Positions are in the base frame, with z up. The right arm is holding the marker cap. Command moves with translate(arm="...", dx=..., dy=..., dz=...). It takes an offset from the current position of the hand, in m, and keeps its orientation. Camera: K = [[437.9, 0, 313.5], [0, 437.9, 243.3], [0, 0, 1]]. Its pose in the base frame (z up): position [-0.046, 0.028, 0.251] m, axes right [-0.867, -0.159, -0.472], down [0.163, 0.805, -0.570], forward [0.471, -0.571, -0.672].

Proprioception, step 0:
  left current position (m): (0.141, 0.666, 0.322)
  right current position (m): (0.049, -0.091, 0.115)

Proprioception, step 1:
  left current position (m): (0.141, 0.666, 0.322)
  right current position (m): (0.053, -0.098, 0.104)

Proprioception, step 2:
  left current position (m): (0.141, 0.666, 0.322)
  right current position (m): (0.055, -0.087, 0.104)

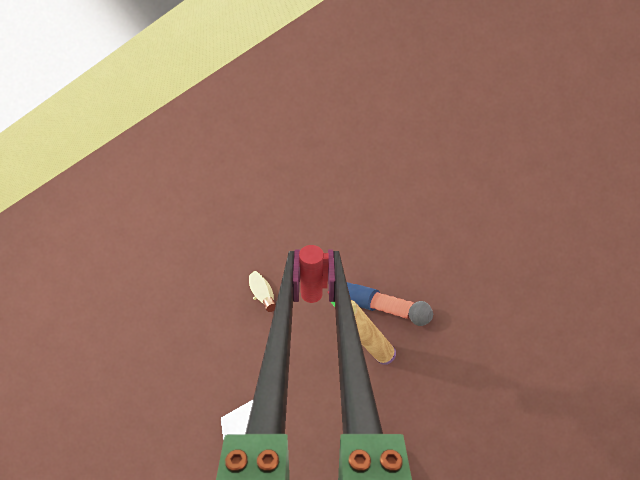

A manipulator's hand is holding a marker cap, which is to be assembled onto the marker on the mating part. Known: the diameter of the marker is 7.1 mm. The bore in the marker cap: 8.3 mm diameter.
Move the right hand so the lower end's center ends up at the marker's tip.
translate(arm="right", dx=-0.007, dy=-0.004, dz=-0.005)
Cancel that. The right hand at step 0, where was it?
(0.049, -0.091, 0.115)
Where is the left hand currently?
(0.141, 0.666, 0.322)
